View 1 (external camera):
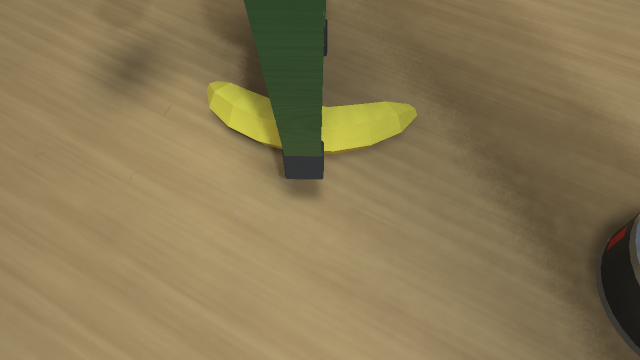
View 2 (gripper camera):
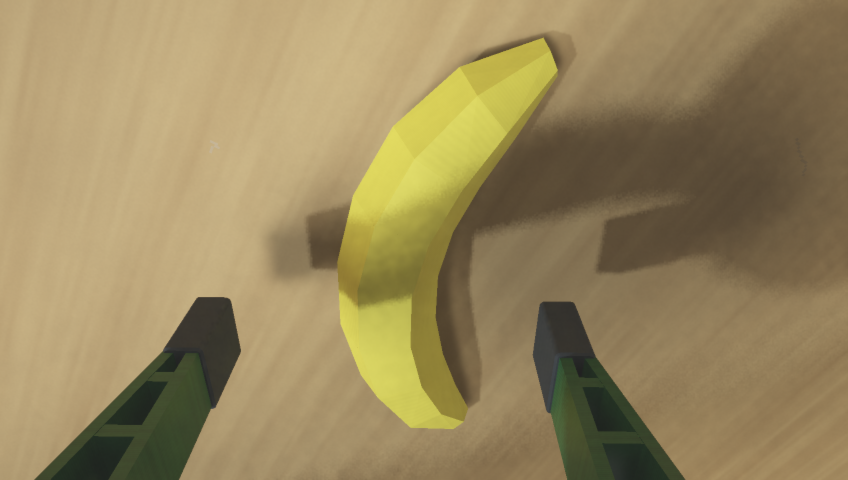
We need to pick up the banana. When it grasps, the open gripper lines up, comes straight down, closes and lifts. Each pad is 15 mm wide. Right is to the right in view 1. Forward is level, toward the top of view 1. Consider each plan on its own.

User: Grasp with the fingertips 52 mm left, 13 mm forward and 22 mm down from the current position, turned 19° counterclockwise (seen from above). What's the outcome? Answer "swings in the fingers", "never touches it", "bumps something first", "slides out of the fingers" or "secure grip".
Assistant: slides out of the fingers

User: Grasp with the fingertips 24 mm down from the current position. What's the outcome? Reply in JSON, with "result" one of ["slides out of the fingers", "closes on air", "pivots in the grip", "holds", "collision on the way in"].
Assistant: {"result": "holds"}

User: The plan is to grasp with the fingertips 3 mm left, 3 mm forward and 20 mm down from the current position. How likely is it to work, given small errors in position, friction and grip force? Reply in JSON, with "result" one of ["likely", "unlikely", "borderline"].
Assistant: {"result": "borderline"}

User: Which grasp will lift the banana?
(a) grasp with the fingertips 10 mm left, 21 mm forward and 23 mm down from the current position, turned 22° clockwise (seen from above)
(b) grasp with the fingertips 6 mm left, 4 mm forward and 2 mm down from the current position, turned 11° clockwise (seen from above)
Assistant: (a)
